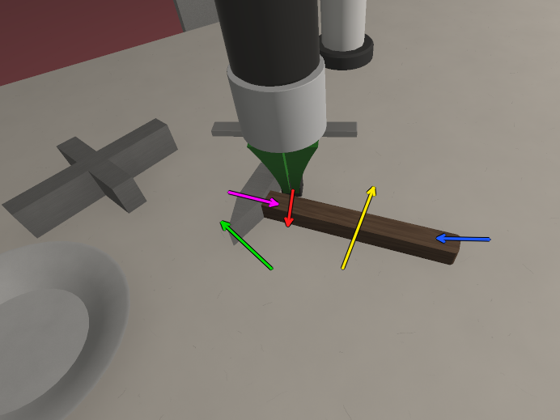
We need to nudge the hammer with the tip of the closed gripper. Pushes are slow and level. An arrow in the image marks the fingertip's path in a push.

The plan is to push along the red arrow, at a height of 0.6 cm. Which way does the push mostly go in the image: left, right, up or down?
down

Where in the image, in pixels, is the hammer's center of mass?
(268, 200)

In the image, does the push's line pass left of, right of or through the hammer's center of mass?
Right of it

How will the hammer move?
It slides, and turns clockwise by about 40° (seen from above).
